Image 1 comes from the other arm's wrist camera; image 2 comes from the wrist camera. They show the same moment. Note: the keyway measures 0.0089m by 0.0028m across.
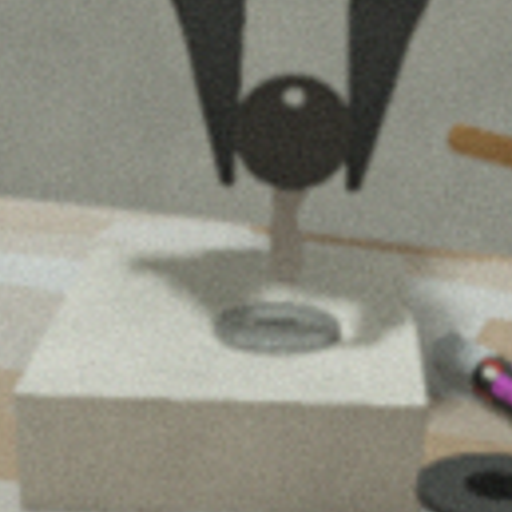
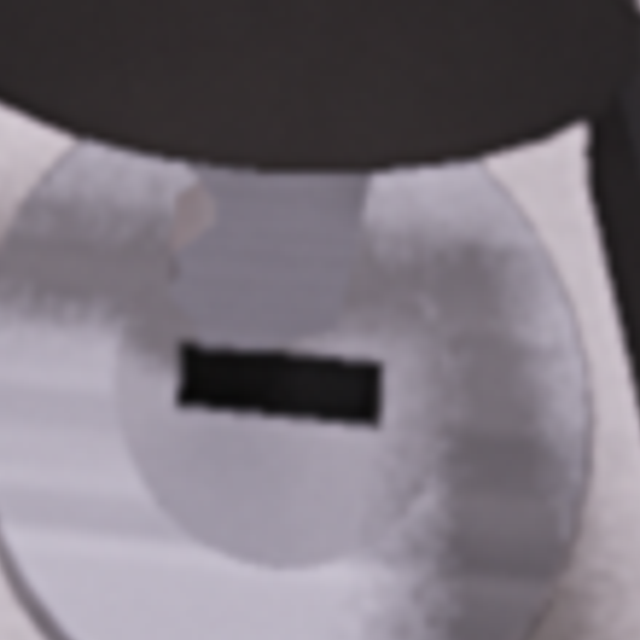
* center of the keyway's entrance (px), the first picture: [276, 321]
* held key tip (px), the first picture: [289, 286]
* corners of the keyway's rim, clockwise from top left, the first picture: [256, 318], [298, 319], [297, 324], [255, 322]
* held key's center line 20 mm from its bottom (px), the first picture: [291, 192]
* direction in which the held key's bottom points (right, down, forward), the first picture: [-0.03, 0.93, 0.38]
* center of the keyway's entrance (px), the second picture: [279, 384]
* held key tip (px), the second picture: [231, 319]
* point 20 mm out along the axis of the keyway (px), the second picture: [313, 217]
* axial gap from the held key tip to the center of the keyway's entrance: 7.8 mm
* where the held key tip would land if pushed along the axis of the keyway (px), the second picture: [221, 380]
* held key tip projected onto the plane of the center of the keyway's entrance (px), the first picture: [288, 321]

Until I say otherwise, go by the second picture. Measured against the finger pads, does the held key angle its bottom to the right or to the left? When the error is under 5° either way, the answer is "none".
none

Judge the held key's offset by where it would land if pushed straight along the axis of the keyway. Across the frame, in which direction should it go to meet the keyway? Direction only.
right

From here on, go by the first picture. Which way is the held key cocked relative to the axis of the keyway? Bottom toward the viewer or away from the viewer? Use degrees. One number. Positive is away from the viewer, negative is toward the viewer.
0

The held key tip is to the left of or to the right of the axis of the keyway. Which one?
right

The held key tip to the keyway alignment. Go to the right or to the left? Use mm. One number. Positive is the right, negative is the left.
-2.5
